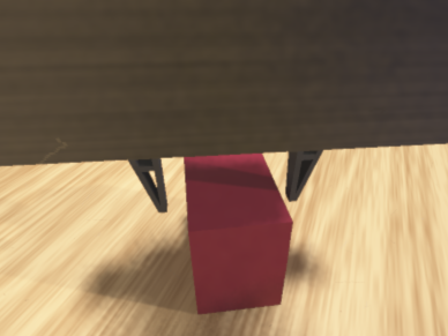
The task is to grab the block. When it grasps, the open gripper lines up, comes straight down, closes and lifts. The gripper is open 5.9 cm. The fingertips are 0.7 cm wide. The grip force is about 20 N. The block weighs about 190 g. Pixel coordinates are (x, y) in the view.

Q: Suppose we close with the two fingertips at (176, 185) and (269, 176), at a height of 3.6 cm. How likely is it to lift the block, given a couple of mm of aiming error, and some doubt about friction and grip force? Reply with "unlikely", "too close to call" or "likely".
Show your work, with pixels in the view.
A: Way in: clear.
The fingers overlap it by 2.2 cm from their tips.
Width at the pads: 4.4 cm
Once gripped, the pads press on it head-on.
Weight: about 190 g
Center of mass: (228, 219), 3.0 cm horizontally from the middle of where it's gripped
The pads can hold that.
Answer: likely
